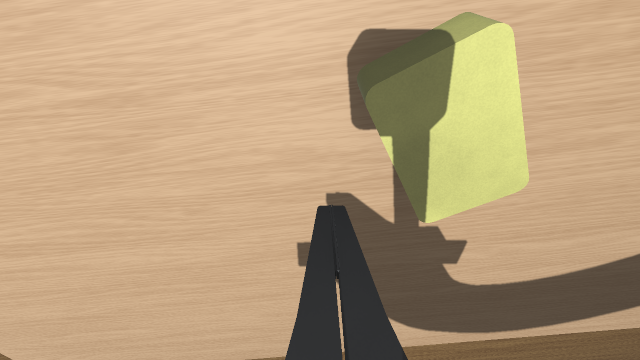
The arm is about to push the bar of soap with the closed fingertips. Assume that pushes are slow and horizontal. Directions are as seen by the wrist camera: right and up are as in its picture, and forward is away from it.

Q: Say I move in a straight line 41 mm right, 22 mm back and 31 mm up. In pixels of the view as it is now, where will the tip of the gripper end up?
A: [426, 143]

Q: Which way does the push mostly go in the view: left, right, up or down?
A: right

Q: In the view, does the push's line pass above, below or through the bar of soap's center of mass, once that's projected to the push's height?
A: Above it

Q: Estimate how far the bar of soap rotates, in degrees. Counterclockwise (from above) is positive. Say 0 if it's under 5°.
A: -8

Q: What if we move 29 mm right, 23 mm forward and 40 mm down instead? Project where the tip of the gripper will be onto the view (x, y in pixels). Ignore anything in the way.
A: [377, 271]

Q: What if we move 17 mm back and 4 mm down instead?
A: [332, 221]

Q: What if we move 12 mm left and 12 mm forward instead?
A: [307, 206]
